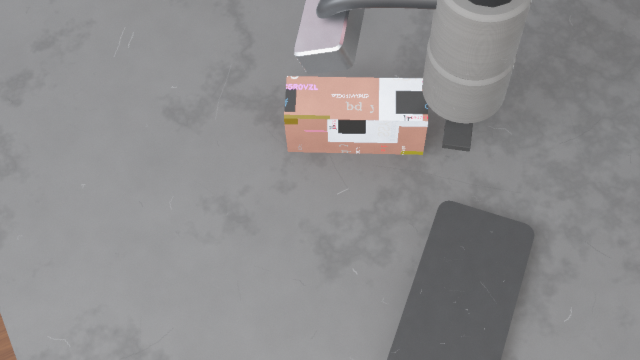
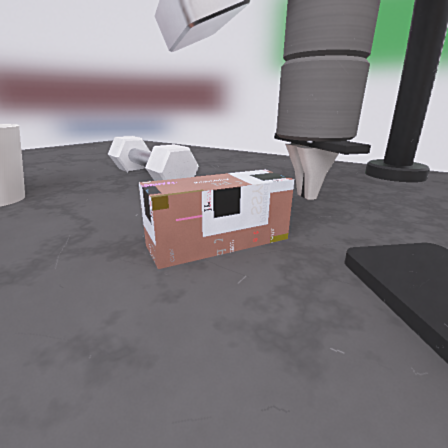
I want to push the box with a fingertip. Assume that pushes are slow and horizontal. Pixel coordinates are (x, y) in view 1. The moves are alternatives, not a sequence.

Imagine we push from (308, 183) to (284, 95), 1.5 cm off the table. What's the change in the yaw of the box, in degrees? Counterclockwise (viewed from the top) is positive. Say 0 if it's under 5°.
-43

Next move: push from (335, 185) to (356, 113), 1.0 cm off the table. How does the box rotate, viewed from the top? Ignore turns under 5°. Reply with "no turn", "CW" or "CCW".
CW

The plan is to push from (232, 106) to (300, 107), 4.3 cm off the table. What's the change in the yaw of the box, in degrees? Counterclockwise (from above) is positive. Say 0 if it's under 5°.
0

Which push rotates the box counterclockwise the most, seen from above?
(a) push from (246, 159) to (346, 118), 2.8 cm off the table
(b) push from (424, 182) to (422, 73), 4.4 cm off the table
(b)

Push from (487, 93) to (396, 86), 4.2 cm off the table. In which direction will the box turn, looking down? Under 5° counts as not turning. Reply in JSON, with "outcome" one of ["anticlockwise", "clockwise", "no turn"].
{"outcome": "anticlockwise"}

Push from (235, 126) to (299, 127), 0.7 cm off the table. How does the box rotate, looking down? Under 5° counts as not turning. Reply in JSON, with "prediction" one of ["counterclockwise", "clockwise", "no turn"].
{"prediction": "no turn"}
